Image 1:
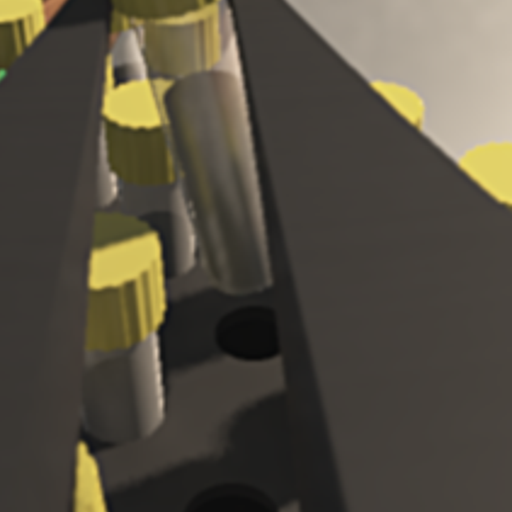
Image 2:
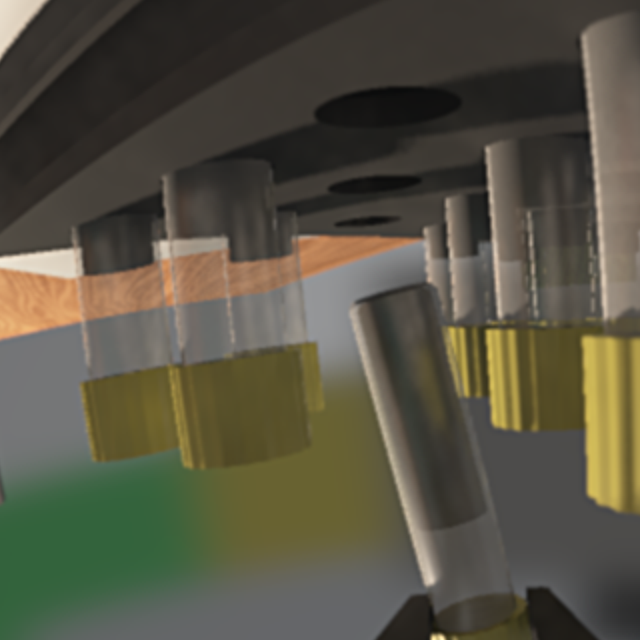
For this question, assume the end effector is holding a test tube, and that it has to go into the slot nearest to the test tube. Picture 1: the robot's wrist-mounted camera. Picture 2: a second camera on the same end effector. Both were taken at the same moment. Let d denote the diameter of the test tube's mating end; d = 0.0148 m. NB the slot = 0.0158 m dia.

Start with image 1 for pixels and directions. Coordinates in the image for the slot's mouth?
[254, 332]
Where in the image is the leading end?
[246, 269]
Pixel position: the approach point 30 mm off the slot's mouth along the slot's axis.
[254, 216]
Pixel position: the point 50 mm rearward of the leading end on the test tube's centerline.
[186, 35]
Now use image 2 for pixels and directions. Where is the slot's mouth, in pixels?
[374, 184]
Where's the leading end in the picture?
[391, 292]
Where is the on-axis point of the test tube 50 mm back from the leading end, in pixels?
[466, 573]
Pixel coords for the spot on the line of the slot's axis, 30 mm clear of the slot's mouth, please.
[389, 357]
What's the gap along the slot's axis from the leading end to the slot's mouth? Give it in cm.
1.9 cm
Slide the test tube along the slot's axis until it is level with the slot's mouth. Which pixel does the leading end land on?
[382, 181]
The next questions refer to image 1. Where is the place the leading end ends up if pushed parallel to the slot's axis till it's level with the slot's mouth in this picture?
[247, 339]
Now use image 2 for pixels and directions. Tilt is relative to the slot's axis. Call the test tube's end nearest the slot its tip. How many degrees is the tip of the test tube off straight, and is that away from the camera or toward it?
3°, away from the camera
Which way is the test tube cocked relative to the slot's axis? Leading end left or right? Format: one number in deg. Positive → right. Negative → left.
-10
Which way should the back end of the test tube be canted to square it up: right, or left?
It should be canted left.
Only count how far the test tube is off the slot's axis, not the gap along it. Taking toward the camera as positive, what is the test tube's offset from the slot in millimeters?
2 mm
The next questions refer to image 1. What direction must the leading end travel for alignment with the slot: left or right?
right
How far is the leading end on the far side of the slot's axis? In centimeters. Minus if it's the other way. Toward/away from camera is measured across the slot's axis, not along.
-0.2
